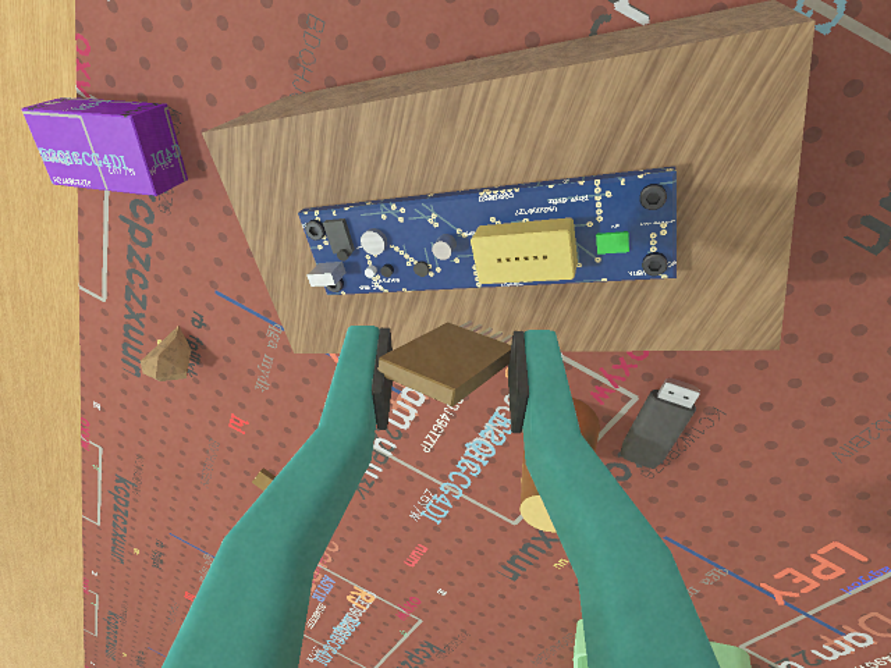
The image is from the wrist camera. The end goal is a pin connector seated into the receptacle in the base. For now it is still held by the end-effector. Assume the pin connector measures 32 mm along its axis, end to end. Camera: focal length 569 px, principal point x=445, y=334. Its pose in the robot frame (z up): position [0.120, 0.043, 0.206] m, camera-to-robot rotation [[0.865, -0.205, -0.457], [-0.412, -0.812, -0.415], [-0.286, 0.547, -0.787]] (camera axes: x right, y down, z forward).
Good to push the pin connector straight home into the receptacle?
No. Swing the pin connector's back end 18 degrees right and 9 degrees away from the camera, pivoting on its tip. Twist it 15 degrees counterclockwise, as seen from its back end. Shift the pin connector 0.7 mm left. Then slide it straight in.
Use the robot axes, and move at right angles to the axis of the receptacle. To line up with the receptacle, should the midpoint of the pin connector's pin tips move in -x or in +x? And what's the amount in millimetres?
-x, 0.8 mm
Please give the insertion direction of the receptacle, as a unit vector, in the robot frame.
[0.00, 0.00, -1.00]
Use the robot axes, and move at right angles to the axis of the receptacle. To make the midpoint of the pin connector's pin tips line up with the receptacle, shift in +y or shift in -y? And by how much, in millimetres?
+y, 0.2 mm
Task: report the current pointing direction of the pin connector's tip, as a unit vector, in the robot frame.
[0.13, -0.32, -0.94]
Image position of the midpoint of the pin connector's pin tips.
x=495, y=331
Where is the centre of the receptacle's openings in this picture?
x=521, y=259
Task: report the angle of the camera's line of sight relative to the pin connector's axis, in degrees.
31 degrees
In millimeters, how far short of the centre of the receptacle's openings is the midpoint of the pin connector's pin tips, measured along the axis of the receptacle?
36.4 mm
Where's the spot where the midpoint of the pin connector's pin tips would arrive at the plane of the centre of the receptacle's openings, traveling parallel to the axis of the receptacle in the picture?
x=524, y=258
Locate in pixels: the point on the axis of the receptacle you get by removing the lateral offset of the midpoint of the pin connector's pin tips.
x=492, y=331
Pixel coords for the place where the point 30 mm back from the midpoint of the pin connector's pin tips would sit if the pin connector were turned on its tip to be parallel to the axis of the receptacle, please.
x=460, y=421
